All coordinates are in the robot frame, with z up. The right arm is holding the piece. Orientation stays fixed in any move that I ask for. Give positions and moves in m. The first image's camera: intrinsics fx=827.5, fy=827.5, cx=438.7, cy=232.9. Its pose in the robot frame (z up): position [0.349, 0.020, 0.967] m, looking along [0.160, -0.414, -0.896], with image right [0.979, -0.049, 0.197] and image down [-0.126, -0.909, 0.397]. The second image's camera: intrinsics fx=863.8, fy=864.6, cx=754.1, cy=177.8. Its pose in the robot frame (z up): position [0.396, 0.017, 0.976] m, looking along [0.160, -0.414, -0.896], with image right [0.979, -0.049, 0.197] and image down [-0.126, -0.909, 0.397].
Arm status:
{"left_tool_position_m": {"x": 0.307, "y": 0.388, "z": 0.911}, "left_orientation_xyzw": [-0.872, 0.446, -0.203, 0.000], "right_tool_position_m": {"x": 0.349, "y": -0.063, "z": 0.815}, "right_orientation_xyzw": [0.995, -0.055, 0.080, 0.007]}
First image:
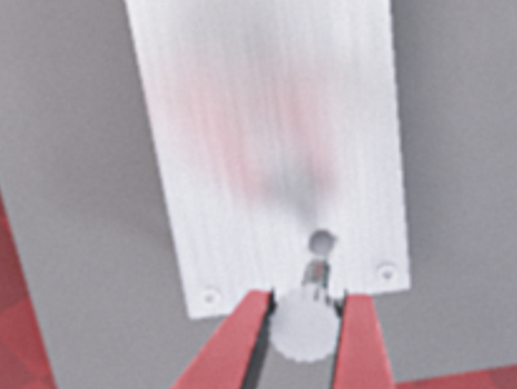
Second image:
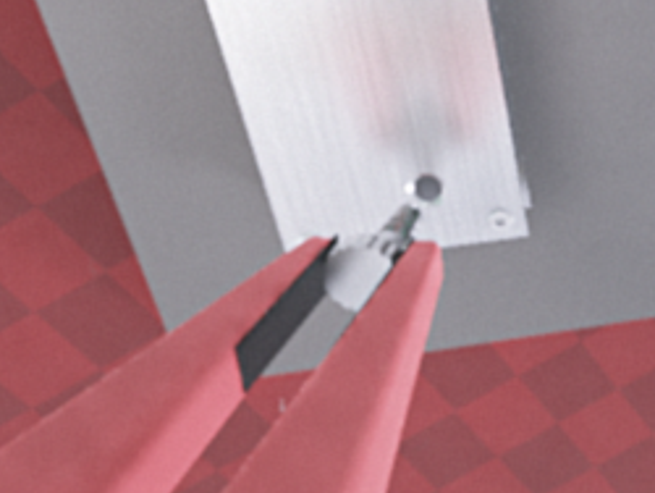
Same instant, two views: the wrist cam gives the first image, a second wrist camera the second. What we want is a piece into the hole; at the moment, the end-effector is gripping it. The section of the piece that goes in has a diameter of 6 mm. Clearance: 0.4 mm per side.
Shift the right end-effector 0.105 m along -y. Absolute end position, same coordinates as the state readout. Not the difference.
{"x": 0.349, "y": -0.168, "z": 0.815}
